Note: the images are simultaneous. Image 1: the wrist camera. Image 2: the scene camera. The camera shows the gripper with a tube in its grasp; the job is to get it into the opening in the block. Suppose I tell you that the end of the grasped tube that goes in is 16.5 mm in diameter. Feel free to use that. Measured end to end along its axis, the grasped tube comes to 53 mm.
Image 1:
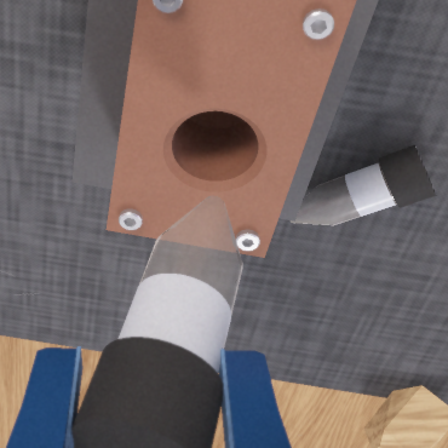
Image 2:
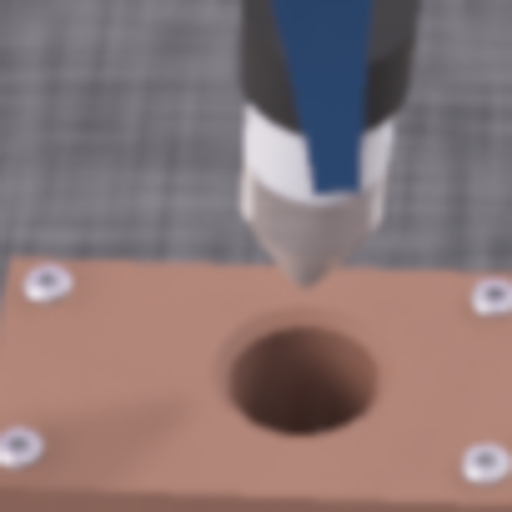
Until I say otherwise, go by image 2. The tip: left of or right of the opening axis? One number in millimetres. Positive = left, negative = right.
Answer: -1
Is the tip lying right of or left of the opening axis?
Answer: Right
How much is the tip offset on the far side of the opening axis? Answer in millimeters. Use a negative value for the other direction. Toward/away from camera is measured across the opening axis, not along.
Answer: 0
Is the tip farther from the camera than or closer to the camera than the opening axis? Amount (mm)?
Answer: 0 mm
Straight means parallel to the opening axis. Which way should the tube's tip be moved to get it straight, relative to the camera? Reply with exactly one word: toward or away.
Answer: toward
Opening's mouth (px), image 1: [214, 152]
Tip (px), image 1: [214, 203]
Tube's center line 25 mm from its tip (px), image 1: [184, 302]
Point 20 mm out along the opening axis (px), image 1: [212, 213]
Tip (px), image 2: [305, 274]
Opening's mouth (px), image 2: [303, 370]
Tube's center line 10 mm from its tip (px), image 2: [310, 225]
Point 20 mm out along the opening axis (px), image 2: [299, 254]
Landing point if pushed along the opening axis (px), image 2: [309, 367]
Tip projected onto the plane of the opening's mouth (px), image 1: [216, 155]
